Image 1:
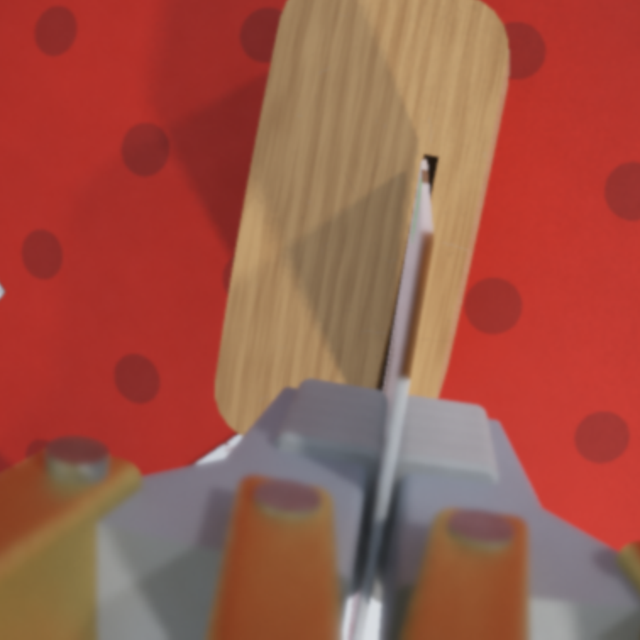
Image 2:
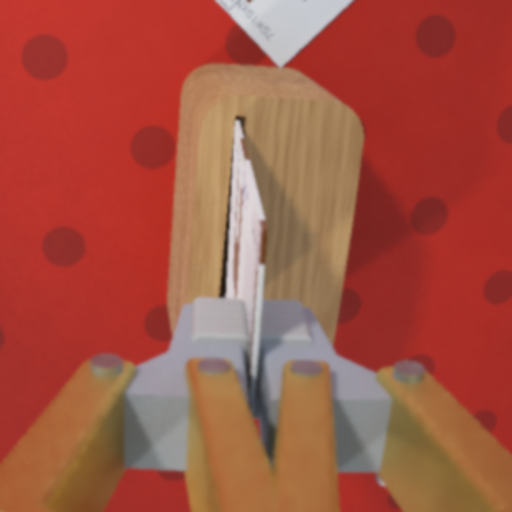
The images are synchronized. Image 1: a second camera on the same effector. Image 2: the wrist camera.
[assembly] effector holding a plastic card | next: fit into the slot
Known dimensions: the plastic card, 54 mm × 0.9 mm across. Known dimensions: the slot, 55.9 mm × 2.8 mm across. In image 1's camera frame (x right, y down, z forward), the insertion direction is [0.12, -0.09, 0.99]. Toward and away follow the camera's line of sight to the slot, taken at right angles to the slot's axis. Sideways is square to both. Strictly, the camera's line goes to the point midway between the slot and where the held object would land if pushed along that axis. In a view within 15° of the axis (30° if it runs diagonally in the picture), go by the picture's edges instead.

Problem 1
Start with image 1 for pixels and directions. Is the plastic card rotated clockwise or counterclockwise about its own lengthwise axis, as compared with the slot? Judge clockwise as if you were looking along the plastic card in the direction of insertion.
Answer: counterclockwise

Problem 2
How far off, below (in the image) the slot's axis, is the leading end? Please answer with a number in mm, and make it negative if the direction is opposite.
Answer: 0

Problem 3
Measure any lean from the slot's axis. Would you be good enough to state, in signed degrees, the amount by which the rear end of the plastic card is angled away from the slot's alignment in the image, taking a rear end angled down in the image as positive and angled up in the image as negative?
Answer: +3.5°

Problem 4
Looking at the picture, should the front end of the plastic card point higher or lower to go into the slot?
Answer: lower

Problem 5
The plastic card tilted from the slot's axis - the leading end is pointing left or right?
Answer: left

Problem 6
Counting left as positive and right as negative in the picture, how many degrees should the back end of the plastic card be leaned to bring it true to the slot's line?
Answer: 6.1°
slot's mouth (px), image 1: [400, 306]
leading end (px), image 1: [399, 307]
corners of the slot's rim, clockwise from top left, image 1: [423, 153], [439, 156], [378, 448], [364, 445]
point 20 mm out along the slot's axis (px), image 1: [383, 329]
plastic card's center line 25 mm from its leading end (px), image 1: [394, 348]
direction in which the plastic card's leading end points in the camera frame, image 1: [0.02, -0.16, 0.99]
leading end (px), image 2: [231, 224]
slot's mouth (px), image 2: [231, 222]
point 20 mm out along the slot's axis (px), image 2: [244, 252]
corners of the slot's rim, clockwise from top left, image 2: [235, 115], [246, 116], [227, 319], [216, 319]
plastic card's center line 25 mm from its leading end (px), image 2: [236, 258]
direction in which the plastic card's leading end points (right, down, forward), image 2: [0.01, -0.28, 0.96]
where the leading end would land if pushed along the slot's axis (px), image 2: [231, 222]
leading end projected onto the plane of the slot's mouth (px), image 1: [400, 306]

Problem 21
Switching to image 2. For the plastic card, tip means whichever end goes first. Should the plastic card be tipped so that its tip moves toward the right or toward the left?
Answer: Its tip should move toward the left.

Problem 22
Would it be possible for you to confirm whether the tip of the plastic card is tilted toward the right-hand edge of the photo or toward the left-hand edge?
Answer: It is tilted toward the right-hand edge.
